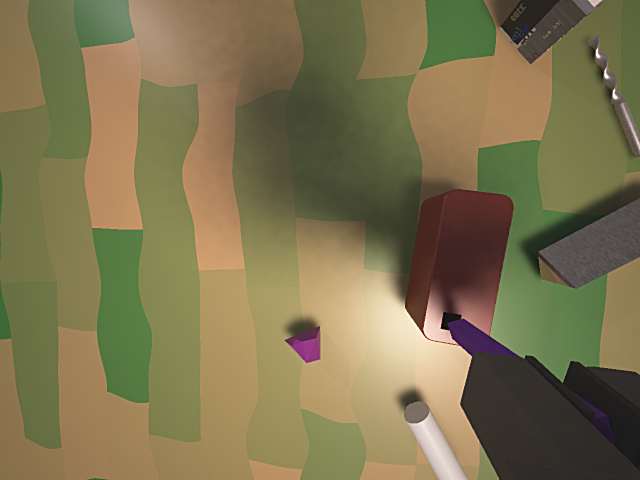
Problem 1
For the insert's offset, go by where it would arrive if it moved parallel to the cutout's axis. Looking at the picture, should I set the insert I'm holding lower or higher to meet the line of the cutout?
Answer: higher
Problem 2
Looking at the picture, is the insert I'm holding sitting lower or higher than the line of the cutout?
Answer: lower
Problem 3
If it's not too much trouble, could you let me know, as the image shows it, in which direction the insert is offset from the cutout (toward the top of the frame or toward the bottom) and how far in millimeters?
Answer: Toward the bottom of the frame, 2.1 mm
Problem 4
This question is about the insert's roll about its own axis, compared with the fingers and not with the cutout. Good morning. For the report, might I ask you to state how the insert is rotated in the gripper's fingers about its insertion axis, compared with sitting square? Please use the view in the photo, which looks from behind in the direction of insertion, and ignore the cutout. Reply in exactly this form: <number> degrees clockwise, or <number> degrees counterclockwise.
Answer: 22.9 degrees counterclockwise
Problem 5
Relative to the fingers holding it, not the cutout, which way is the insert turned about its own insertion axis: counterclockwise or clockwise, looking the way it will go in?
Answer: Counterclockwise
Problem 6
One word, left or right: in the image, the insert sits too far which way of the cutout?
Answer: right
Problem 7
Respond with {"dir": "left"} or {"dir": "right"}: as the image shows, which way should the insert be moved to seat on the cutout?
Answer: {"dir": "left"}
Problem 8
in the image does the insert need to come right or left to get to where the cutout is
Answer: left
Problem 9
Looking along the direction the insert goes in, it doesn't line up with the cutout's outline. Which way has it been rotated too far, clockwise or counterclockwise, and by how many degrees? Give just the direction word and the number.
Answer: counterclockwise 25.2
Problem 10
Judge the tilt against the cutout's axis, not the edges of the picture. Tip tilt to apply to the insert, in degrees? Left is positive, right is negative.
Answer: -3.7°
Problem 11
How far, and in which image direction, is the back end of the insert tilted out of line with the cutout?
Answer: 3.7° to the right
